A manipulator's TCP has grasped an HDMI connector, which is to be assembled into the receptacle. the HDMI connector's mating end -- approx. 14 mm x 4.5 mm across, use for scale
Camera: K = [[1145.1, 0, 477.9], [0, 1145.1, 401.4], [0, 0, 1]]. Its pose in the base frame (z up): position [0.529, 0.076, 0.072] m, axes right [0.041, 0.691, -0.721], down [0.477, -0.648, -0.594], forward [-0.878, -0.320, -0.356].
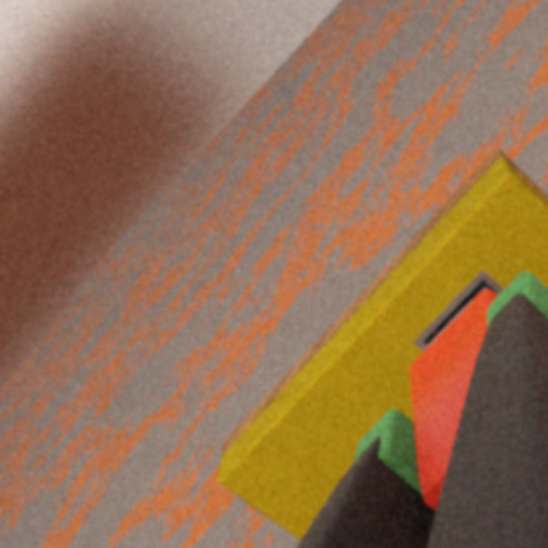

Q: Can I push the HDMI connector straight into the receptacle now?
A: Yes. It's lined up and straight, so push it straight in.

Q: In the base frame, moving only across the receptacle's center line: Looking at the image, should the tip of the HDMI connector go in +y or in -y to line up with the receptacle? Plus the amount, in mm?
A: 0 mm

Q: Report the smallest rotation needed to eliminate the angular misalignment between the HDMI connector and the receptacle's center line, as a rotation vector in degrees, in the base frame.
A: [0, -1, 1]

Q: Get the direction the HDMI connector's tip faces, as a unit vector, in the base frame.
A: [-1.00, -0.06, 0.01]

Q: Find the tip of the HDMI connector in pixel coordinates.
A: (464, 325)

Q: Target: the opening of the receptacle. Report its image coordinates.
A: (463, 320)

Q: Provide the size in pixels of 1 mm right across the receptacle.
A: 6.0

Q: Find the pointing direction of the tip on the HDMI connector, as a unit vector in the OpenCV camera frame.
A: [-0.09, -0.44, 0.89]

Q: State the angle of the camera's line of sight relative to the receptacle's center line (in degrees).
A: 21 deg

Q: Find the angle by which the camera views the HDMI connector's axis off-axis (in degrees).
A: 23 deg

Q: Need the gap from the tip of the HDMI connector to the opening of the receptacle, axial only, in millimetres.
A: 2 mm

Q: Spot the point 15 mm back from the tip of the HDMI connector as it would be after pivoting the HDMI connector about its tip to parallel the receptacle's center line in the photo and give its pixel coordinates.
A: (473, 360)

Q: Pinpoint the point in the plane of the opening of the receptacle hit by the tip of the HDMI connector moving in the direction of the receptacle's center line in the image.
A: (463, 320)
